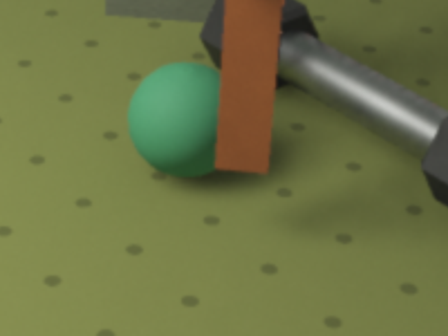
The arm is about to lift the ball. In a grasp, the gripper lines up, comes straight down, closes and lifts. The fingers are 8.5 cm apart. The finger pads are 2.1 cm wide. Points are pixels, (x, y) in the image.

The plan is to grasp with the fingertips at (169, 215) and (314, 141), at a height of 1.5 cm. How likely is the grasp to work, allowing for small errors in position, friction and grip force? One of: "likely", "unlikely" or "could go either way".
unlikely
